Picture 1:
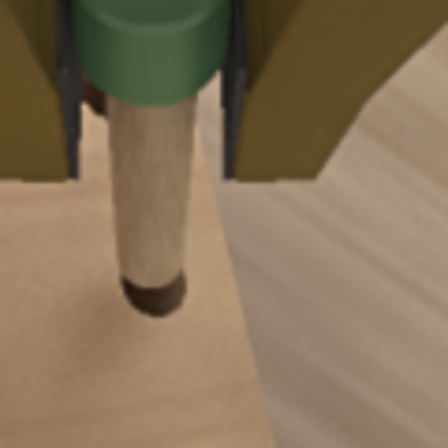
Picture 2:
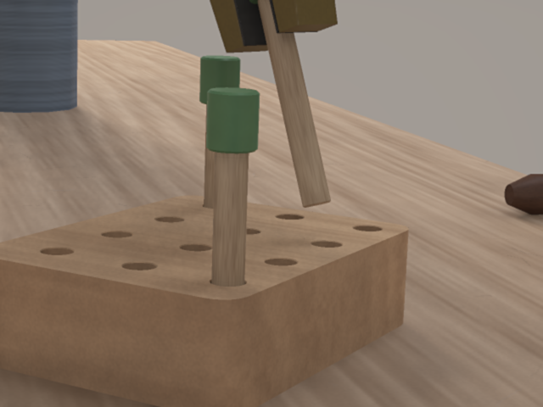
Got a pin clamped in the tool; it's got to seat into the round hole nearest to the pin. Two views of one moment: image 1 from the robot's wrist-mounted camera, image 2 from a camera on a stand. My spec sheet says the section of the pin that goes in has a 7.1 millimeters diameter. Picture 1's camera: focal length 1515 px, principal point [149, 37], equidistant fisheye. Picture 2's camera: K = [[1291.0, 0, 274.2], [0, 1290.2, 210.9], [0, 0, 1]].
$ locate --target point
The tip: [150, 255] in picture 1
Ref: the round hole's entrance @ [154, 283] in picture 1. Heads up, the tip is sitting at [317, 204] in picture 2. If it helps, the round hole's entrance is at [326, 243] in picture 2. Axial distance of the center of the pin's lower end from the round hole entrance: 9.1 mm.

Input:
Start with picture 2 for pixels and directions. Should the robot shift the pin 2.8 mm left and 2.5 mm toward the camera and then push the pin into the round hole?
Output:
No. That move goes the wrong way. Swing the pin's rear end 15° right and 13° toward the camera, pivoting on its tip. Shift the pin 2.8 mm right and 2.5 mm toward the camera. Then push it straight in.
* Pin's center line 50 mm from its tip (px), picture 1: [151, 51]
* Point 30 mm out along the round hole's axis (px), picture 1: [265, 196]
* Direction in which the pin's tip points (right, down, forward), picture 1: [0.00, 0.43, 0.90]
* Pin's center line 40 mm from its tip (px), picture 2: [282, 45]
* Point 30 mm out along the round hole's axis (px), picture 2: [332, 121]
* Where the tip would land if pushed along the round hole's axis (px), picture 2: [315, 241]
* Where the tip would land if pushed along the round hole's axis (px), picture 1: [122, 278]
